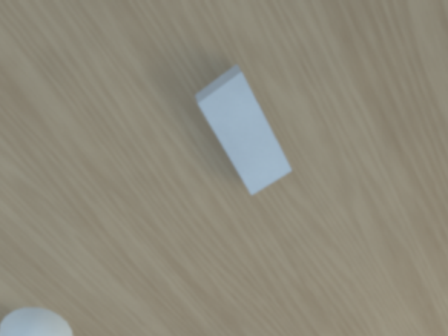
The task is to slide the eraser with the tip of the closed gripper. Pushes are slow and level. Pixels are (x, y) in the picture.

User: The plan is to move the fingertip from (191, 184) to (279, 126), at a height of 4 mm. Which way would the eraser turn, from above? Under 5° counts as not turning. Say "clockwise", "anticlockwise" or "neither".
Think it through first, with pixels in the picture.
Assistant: In the picture, it goes mostly right.
The center of mass is at (244, 133).
The push's line passes below the center of mass.
Pushing right, below the center of mass, turns it counterclockwise.
Answer: anticlockwise
